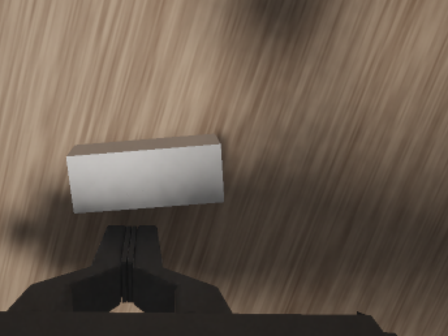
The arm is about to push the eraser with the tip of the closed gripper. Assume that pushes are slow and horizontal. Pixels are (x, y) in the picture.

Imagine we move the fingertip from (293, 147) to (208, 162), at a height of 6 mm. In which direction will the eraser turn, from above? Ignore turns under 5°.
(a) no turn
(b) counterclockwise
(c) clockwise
a
